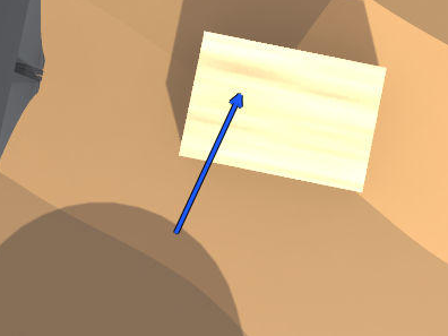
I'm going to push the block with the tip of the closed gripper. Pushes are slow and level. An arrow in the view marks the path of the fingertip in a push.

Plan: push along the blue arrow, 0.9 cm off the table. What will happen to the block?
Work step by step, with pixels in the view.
The push goes from (176, 232) to (239, 95).
In the view, it goes mostly up.
The center of mass is at (282, 112).
The push's line passes left of the center of mass.
Pushing up, left of the center of mass, turns it clockwise.
Answer: It slides, and turns clockwise by about 35° (seen from above).
